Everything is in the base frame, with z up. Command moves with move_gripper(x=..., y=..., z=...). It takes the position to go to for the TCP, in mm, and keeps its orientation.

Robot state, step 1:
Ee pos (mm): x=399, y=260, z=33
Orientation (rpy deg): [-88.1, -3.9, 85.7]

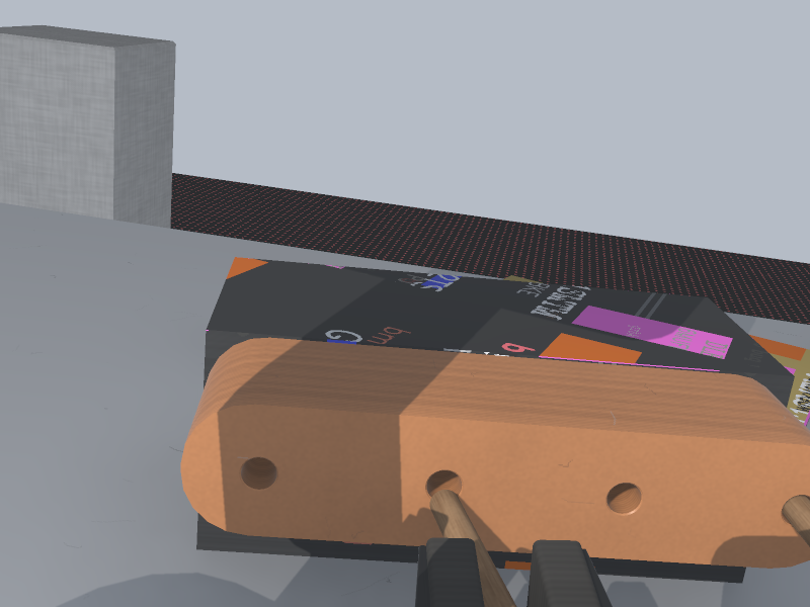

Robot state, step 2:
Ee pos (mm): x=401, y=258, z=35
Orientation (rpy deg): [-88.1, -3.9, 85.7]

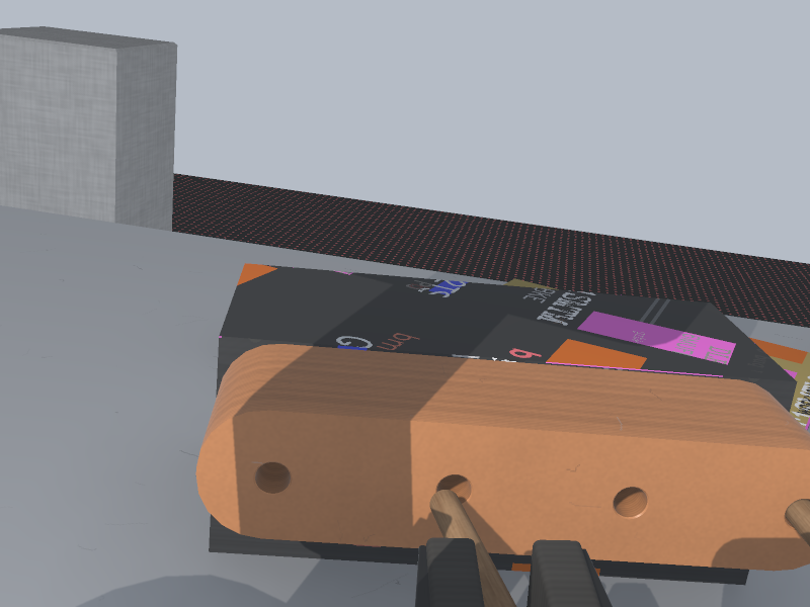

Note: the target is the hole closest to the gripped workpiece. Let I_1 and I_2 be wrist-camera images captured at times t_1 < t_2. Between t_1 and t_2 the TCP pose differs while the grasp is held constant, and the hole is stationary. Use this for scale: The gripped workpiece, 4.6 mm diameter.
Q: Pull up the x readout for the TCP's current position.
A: 401

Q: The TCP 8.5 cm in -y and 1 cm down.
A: move_gripper(x=401, y=173, z=25)

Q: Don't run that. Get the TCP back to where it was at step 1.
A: move_gripper(x=399, y=260, z=33)
